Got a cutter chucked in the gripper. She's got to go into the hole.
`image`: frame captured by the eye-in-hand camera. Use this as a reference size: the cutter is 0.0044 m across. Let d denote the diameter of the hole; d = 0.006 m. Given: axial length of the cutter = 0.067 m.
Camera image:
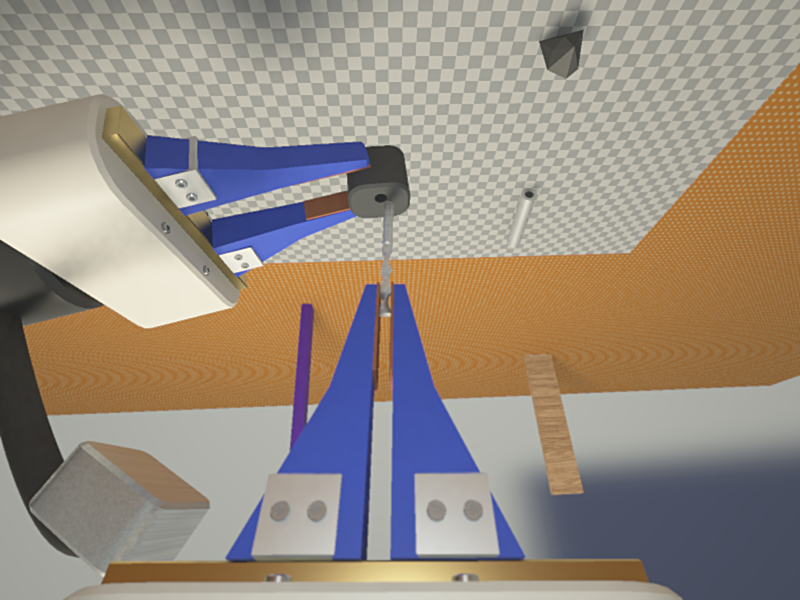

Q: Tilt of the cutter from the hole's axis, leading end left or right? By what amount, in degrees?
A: right, 5°

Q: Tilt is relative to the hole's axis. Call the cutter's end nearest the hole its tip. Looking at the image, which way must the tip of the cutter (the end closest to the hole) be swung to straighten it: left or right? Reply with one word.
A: left

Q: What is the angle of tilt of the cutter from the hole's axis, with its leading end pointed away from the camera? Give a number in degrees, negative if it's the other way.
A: 15

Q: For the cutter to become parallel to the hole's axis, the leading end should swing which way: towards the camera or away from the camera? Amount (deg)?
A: towards, 15°

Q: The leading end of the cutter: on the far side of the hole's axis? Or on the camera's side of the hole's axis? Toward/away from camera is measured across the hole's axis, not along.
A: far side

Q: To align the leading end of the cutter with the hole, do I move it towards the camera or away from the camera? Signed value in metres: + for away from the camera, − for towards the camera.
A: -0.0016

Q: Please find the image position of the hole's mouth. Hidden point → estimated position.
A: (380, 198)

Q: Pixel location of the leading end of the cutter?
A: (388, 204)

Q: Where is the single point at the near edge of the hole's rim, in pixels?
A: (380, 193)

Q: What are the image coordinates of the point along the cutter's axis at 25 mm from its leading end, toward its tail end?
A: (387, 238)

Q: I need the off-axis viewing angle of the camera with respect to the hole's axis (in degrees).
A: 47°

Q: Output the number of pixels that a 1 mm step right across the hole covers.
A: 2.2

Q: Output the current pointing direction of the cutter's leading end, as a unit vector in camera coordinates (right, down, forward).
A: [0.00, -0.72, 0.69]

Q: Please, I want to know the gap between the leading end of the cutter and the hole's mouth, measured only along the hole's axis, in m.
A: 0.0028 m

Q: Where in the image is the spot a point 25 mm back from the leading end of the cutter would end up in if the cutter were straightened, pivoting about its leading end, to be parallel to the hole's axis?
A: (394, 248)

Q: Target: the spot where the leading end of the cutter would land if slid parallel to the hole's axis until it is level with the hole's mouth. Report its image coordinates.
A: (388, 199)

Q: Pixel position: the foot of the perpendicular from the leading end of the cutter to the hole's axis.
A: (381, 202)

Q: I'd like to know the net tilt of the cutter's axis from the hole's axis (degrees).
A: 16°
